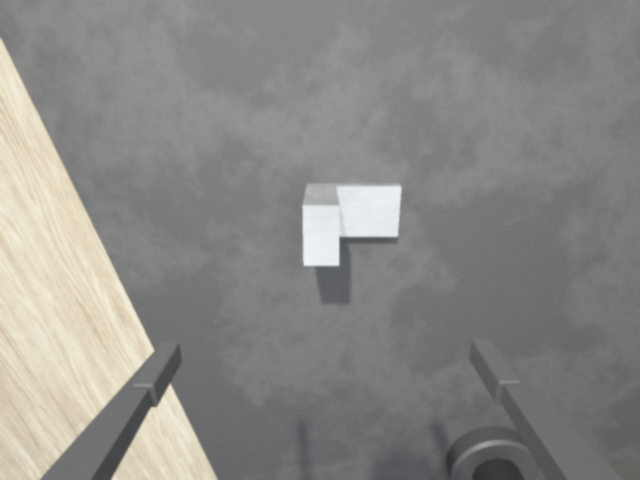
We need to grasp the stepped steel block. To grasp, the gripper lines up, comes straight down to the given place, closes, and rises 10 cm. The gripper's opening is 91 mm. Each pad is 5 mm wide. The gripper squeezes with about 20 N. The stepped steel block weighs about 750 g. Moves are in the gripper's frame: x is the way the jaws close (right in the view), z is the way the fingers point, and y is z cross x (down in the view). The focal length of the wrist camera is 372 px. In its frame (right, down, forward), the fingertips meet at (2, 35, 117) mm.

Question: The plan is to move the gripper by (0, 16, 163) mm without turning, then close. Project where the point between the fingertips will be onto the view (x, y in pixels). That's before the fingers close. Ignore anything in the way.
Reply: (324, 233)

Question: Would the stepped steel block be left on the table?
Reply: No

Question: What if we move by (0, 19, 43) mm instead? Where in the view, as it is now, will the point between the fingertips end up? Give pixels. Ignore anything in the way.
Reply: (324, 325)

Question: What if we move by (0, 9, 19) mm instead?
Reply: (324, 338)
